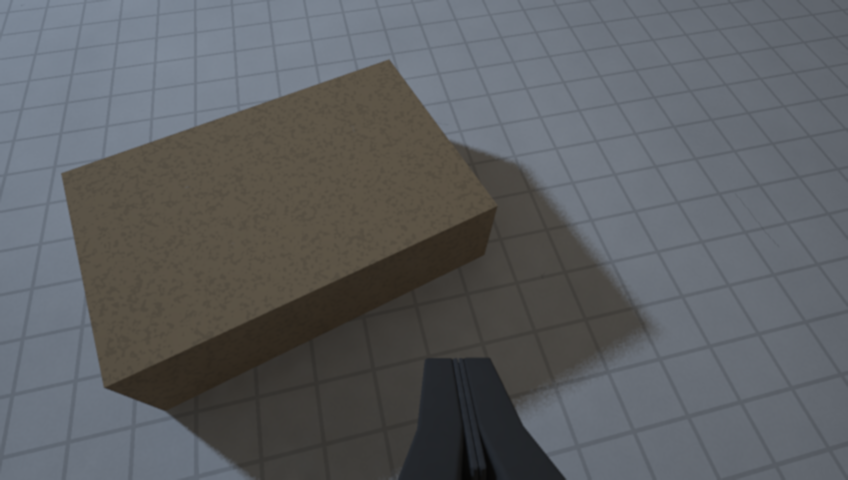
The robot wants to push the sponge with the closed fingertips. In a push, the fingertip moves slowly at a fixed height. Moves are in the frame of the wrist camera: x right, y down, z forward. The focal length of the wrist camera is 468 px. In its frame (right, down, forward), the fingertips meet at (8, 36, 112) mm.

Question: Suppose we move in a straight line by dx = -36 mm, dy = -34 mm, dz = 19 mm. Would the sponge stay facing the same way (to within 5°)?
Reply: Yes

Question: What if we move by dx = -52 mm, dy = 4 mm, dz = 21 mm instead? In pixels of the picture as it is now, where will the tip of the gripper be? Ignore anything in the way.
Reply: (270, 378)
